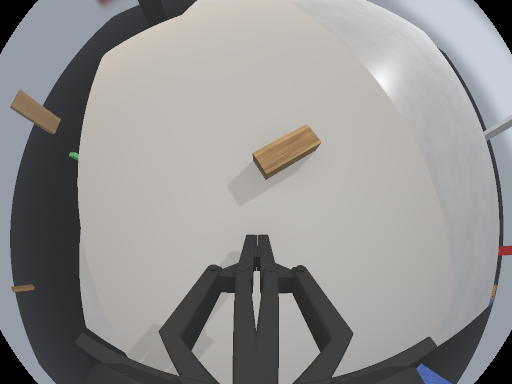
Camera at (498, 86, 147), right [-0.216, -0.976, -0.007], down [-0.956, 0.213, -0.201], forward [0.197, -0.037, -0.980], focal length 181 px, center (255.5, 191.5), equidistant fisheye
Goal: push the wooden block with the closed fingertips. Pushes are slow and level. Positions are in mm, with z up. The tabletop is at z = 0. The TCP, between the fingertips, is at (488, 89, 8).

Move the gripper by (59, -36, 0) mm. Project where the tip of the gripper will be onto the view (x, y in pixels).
(284, 159)

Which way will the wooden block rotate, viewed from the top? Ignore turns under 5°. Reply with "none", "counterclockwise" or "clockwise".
clockwise
